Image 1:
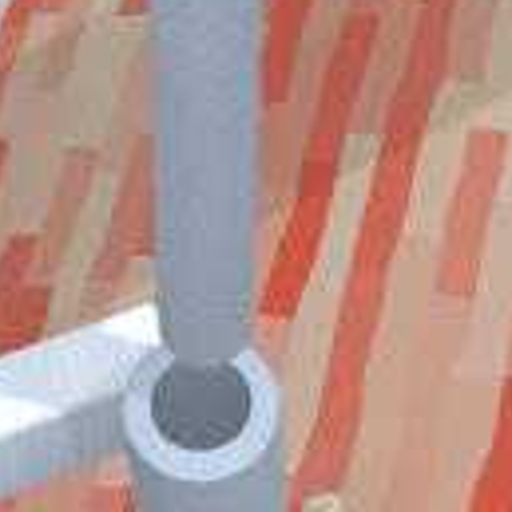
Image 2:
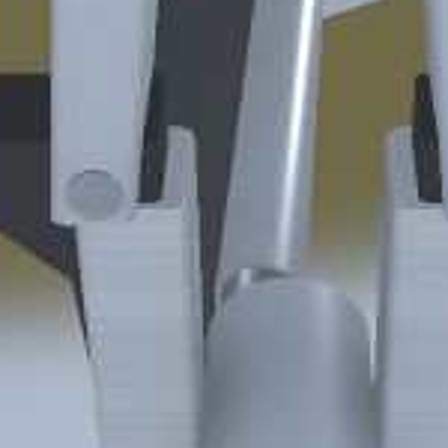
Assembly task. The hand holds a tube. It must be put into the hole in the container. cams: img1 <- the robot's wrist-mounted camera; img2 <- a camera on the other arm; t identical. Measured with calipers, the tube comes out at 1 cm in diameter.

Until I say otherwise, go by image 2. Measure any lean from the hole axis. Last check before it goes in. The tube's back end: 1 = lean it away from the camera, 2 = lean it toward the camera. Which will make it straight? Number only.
2
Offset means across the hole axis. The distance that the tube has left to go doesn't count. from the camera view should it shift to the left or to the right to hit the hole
to the right
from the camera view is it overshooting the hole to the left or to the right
to the left
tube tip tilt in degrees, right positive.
-3
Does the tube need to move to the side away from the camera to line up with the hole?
No
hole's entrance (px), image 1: [201, 402]
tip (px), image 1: [205, 323]
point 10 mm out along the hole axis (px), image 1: [196, 351]
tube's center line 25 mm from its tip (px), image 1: [205, 191]
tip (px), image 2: [259, 299]
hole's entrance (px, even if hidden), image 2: [288, 337]
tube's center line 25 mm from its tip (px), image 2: [271, 174]
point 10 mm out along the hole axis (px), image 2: [287, 278]
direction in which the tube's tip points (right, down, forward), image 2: [-0.05, 0.66, -0.75]
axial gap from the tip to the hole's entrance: 9.1 mm
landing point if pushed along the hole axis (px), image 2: [258, 353]
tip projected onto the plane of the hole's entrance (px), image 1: [209, 369]
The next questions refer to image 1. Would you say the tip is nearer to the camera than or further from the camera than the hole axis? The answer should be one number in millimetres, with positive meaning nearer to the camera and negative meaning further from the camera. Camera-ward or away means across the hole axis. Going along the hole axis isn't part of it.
-3.7
